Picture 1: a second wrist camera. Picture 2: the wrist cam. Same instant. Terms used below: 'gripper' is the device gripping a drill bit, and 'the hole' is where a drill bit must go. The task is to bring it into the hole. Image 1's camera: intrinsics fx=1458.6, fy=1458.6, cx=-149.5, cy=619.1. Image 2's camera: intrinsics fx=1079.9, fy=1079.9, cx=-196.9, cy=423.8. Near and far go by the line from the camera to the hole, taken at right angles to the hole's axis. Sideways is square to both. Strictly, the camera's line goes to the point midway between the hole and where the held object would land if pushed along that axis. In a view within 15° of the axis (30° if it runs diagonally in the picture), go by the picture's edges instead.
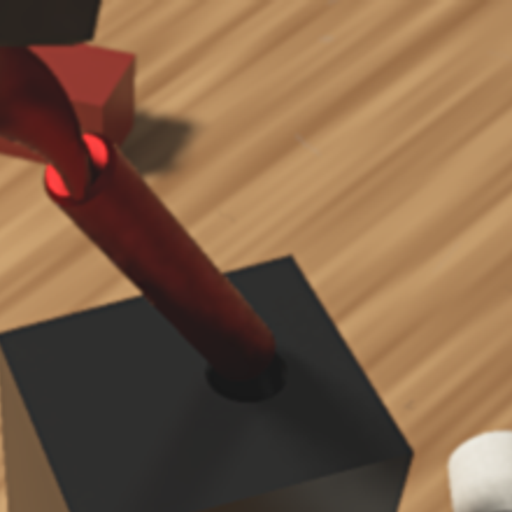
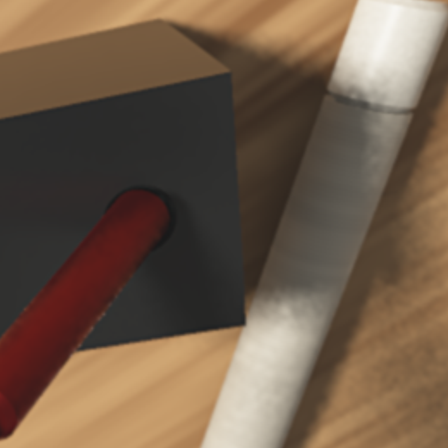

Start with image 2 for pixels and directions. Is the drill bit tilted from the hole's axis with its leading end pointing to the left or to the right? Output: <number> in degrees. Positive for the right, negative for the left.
31
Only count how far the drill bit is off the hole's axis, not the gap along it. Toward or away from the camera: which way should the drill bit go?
Away from the camera
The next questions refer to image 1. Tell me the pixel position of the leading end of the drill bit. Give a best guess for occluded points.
(246, 353)
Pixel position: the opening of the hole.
(246, 372)
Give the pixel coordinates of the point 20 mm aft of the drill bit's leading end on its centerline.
(164, 263)
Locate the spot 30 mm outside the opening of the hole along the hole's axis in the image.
(280, 107)
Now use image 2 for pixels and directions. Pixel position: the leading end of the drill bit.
(142, 213)
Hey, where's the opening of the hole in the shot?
(139, 220)
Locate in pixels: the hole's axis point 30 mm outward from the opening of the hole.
(190, 322)
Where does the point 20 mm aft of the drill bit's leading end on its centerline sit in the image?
(64, 312)
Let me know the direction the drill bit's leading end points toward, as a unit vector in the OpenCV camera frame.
[0.56, -0.58, 0.59]
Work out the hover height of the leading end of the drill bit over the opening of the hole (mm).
1.4
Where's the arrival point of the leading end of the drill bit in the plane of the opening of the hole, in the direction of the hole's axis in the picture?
(141, 210)
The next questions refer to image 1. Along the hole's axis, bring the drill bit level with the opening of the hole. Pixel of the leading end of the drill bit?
(244, 364)
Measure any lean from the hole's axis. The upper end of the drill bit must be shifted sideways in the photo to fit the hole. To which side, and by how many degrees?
Right, 22°
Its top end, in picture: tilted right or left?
left
